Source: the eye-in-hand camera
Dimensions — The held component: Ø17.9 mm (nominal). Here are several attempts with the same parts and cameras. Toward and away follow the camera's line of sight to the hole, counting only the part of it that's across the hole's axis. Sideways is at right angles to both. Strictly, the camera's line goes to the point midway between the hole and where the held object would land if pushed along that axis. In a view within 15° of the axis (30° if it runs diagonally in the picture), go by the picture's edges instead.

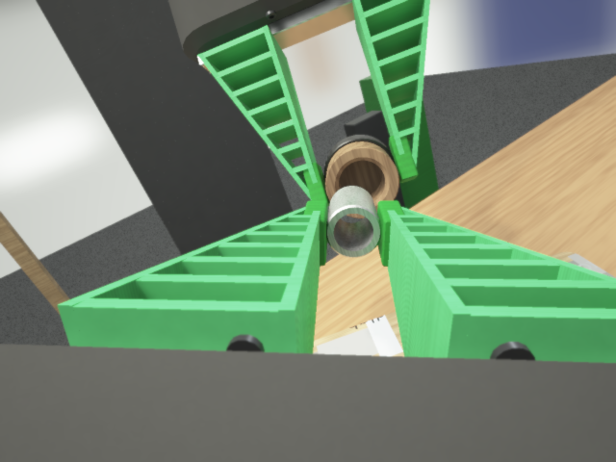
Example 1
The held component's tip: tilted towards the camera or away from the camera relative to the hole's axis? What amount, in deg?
Away, 3.9°
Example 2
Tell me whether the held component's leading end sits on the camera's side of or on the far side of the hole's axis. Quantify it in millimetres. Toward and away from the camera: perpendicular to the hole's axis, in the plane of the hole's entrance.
Far side, 2.9 mm
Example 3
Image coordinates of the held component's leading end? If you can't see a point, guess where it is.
(351, 207)
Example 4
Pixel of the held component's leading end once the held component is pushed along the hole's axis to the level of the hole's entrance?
(350, 192)
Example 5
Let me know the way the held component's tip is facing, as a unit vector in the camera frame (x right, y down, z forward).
[0.09, -0.31, 0.95]

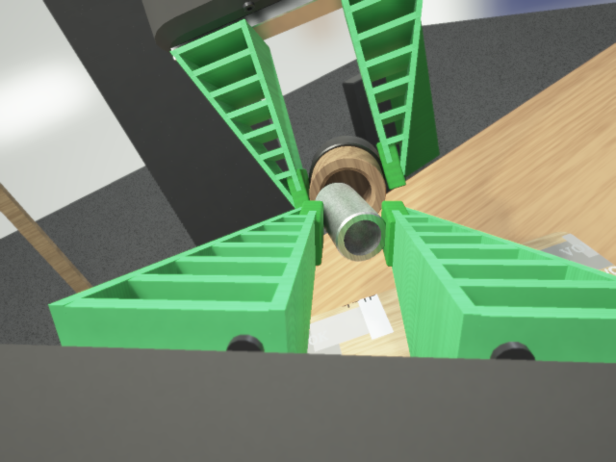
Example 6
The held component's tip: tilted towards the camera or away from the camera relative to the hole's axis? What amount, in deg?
Away, 2.9°
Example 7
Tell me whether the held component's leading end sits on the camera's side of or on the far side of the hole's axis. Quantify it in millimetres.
Camera's side, 1.7 mm
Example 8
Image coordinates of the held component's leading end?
(336, 204)
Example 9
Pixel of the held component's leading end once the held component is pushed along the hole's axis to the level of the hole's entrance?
(336, 191)
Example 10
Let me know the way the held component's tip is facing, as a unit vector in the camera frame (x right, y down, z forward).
[-0.20, -0.41, 0.89]

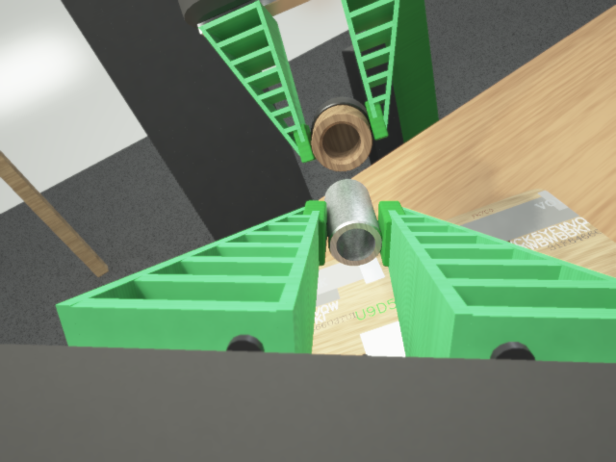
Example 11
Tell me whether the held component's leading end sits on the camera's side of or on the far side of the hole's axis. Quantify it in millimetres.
Camera's side, 0.2 mm
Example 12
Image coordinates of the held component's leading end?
(347, 199)
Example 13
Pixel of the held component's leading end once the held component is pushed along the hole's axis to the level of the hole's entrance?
(345, 143)
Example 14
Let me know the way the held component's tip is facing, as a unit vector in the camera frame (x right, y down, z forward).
[0.00, -0.53, 0.85]

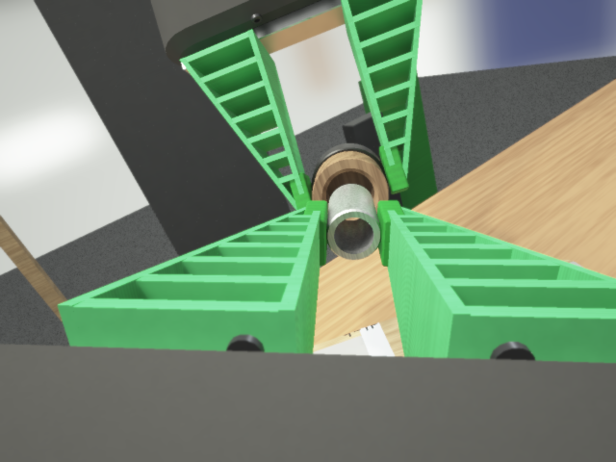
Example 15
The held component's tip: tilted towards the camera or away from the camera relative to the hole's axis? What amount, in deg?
0.0°
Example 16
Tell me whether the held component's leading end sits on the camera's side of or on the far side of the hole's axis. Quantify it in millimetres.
0.0 mm
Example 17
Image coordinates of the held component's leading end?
(351, 205)
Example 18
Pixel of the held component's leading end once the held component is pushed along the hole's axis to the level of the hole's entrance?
(350, 196)
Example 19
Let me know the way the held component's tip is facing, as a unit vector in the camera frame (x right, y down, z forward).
[0.08, -0.37, 0.93]

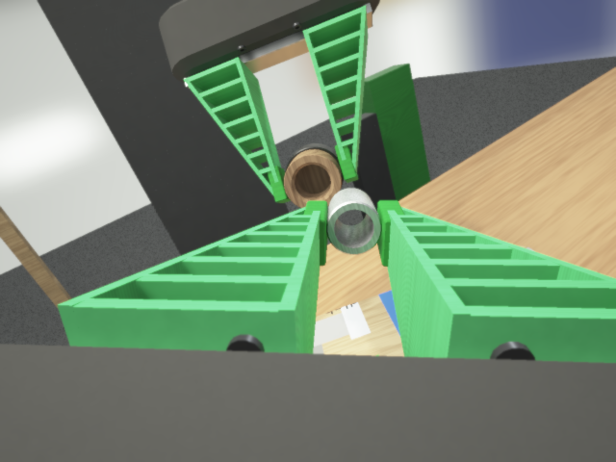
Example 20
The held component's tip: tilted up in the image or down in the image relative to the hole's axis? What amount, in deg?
Down, 7.7°
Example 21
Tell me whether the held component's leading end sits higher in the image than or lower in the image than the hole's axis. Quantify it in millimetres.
Higher, 6.1 mm
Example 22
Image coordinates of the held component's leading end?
(350, 210)
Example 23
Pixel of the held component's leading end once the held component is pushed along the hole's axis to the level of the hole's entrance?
(347, 173)
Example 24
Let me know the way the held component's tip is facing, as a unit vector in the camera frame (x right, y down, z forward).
[0.08, -0.24, 0.97]

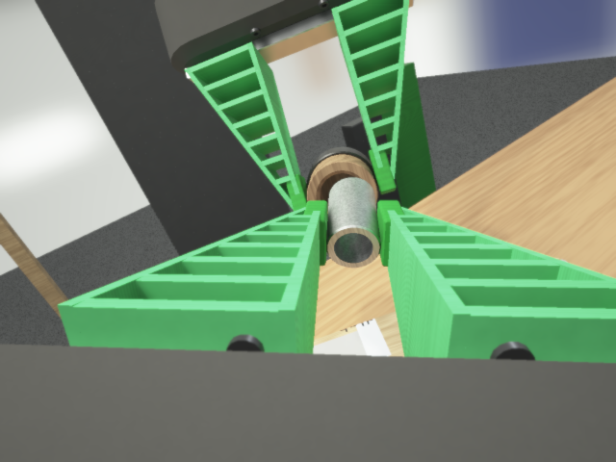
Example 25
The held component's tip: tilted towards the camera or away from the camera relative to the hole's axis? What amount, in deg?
Towards, 14.6°
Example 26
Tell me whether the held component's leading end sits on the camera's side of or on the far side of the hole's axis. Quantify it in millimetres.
Camera's side, 7.1 mm
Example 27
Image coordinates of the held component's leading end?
(351, 197)
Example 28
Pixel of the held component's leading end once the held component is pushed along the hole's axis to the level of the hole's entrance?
(350, 180)
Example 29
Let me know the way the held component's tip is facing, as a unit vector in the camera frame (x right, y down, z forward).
[0.08, -0.59, 0.80]

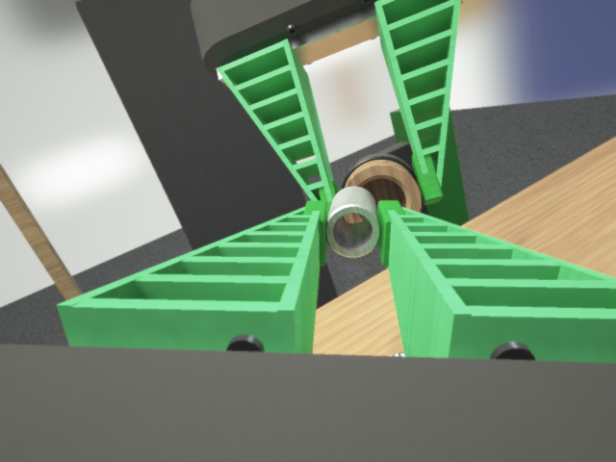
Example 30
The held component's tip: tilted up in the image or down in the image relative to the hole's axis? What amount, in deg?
Up, 0.1°
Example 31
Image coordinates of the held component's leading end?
(353, 208)
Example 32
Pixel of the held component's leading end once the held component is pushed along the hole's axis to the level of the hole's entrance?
(354, 203)
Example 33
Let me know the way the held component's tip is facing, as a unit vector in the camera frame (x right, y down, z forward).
[0.12, -0.30, 0.95]

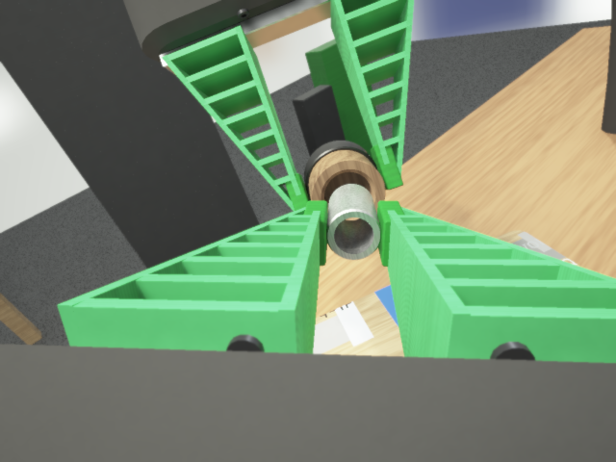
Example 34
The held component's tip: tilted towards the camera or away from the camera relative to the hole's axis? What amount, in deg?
Away, 7.0°
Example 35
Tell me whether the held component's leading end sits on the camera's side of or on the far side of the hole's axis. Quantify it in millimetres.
Camera's side, 2.4 mm
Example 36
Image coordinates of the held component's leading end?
(351, 205)
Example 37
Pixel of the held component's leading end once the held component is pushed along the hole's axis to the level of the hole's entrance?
(345, 192)
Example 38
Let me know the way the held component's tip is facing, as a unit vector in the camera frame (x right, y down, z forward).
[0.08, -0.37, 0.93]
